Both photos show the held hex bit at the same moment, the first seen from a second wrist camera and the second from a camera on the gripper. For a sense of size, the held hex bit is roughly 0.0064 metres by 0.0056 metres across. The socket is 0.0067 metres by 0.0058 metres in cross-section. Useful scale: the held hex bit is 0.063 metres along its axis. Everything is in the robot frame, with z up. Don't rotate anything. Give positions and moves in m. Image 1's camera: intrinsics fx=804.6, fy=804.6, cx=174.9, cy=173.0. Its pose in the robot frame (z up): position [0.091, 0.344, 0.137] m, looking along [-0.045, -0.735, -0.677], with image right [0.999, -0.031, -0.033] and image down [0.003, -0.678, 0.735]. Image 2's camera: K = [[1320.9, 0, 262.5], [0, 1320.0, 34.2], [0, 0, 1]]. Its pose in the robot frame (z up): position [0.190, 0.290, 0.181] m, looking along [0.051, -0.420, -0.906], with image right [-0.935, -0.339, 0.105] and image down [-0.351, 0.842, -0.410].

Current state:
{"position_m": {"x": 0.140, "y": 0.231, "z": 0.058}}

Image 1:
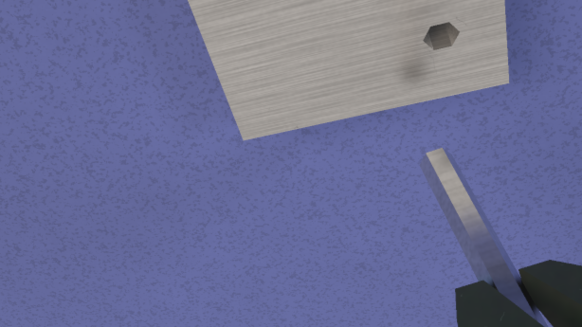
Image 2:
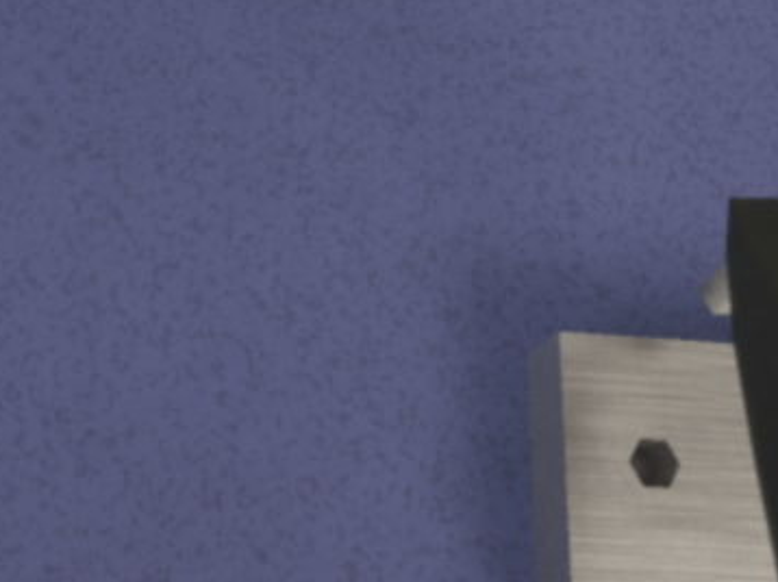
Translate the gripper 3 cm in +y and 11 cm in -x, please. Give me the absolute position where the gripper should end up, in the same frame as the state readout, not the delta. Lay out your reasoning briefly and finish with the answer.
Now at {"x": 0.140, "y": 0.231, "z": 0.058}
Move by {"x": -0.110, "y": 0.030, "z": 0.000}
x: 0.140 - 0.110 = 0.030
y: 0.231 + 0.030 = 0.261
z: 0.058 + 0.000 = 0.058
=> {"x": 0.030, "y": 0.261, "z": 0.058}
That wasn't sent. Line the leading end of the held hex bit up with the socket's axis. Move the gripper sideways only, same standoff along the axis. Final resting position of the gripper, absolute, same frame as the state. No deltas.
{"x": 0.139, "y": 0.251, "z": 0.058}
